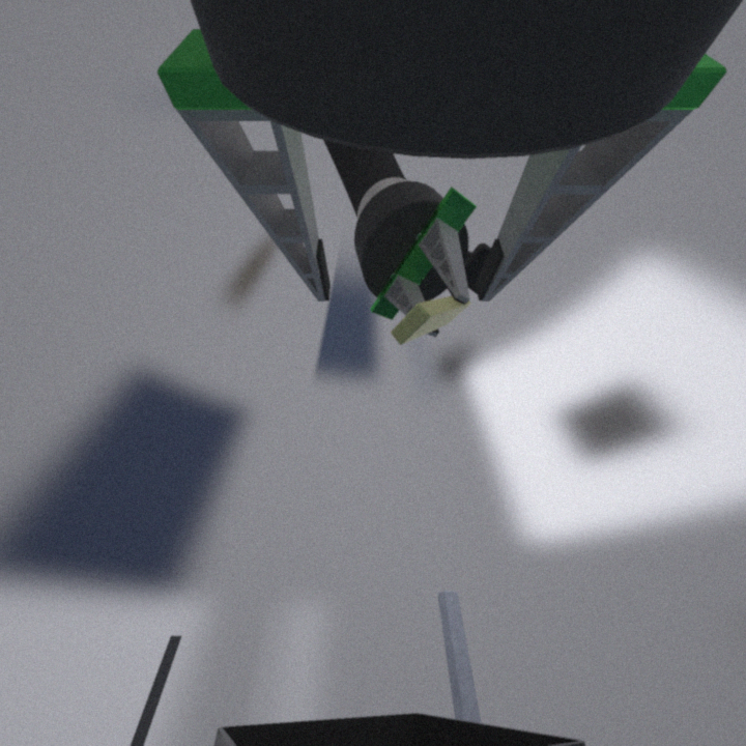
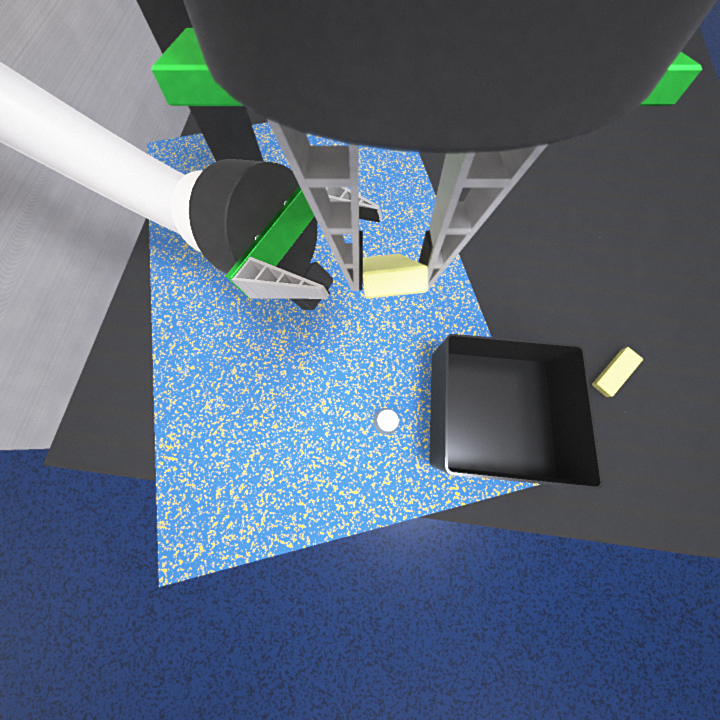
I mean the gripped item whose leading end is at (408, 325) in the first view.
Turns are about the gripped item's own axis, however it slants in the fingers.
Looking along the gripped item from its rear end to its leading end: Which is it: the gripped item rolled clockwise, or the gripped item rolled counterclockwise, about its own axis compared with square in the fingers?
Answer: counterclockwise
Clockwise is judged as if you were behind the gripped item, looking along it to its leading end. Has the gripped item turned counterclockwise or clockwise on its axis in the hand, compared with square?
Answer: counterclockwise
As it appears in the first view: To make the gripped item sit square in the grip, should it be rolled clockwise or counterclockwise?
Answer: counterclockwise
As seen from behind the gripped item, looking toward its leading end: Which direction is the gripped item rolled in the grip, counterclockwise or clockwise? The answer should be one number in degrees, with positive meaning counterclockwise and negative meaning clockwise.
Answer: 5.8
